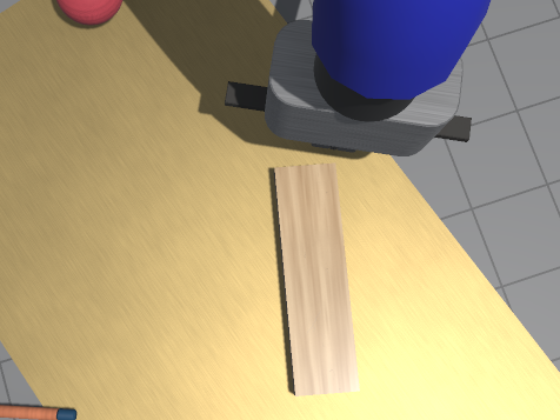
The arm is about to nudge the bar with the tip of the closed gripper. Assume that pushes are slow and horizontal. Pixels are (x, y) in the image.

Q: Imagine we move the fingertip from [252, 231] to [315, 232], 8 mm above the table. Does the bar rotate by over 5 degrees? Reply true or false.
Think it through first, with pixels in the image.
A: In the image, it goes mostly right.
The center of mass is at [314, 277].
The push's line passes above the center of mass.
Pushing right, above the center of mass, turns it clockwise.
Answer: true
